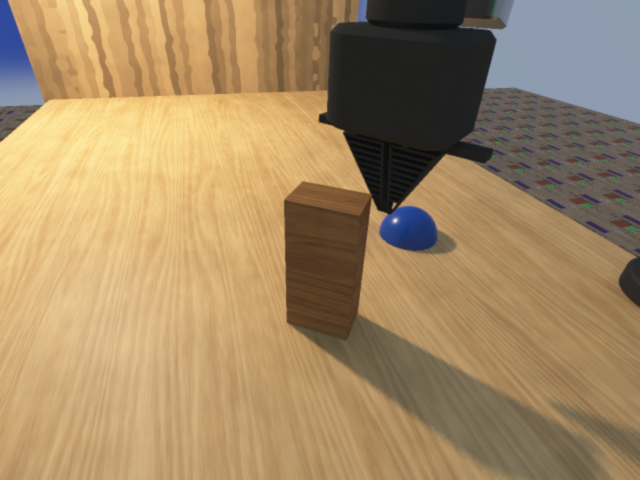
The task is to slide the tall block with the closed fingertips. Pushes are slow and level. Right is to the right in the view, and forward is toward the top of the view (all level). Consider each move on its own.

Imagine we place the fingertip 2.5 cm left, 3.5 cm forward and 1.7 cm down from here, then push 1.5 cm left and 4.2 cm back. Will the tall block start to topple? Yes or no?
Yes

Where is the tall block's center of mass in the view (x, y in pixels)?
(325, 264)

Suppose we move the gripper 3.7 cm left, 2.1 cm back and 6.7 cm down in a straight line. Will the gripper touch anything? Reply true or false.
true

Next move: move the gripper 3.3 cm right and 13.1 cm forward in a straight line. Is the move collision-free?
Yes

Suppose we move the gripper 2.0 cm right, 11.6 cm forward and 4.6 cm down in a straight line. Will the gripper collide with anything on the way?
No
